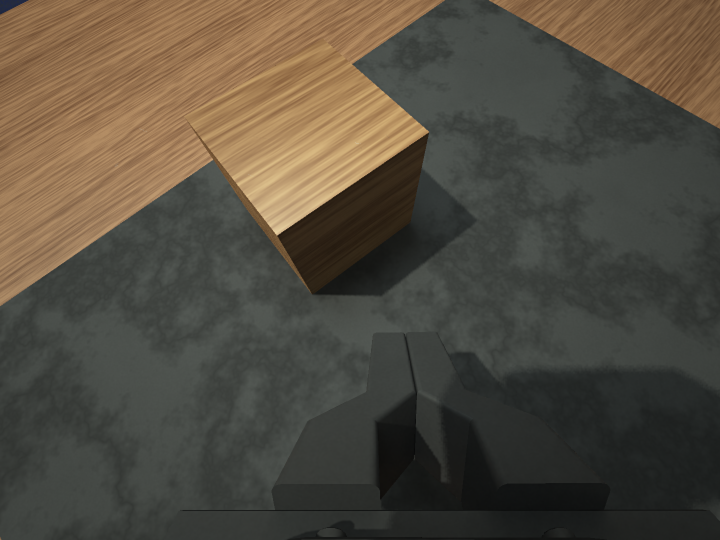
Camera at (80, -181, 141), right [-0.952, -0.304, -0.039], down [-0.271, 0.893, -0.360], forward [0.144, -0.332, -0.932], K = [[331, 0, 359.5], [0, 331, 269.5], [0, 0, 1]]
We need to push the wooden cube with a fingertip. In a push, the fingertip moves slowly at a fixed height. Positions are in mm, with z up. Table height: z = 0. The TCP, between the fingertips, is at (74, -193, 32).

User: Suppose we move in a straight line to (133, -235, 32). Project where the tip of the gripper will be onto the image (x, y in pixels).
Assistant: (282, 206)

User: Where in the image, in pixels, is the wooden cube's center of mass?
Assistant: (317, 178)

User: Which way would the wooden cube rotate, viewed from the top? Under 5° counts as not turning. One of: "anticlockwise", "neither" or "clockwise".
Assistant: clockwise
